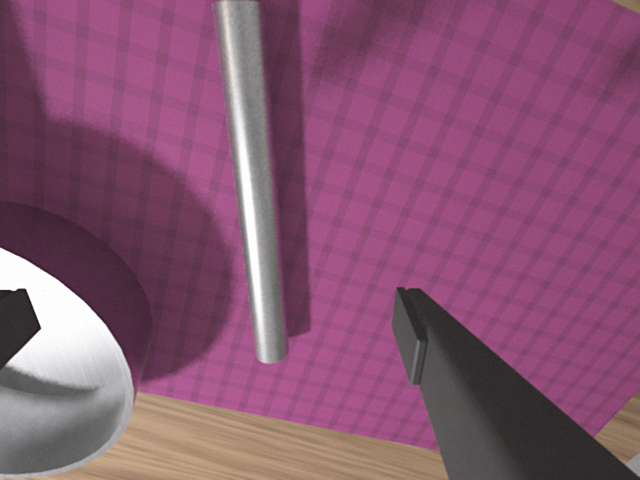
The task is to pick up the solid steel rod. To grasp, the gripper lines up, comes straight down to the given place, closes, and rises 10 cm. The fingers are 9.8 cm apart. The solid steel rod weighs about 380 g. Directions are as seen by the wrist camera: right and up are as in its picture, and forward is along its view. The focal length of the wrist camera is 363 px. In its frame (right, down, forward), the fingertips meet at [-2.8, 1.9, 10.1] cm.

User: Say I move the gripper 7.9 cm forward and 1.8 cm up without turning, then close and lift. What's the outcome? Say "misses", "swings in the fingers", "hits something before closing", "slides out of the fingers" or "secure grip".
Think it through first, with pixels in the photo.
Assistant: Open fingertips: [162, 240] and [361, 240]
Their height above the table: 0.7 cm
Way in: clear.
The fingers overlap it by 1.2 cm from their tips.
Width at the pads: 1.9 cm
Once gripped, the pads press on it head-on.
Weight: about 380 g
Center of mass: [259, 214], 1.5 cm horizontally from the middle of where it's gripped
The pads can hold that.
Answer: secure grip

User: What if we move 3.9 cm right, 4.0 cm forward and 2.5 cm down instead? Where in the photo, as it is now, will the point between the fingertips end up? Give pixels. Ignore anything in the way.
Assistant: [347, 353]

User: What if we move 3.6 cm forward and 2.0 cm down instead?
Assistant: [244, 344]

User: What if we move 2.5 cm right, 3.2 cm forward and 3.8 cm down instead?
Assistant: [311, 395]

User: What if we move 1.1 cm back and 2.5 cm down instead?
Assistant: [205, 418]

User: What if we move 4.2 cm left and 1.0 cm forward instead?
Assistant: [88, 301]

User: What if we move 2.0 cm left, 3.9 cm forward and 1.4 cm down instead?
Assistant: [193, 326]

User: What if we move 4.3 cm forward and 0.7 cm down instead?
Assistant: [248, 304]

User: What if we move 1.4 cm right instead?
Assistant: [268, 307]
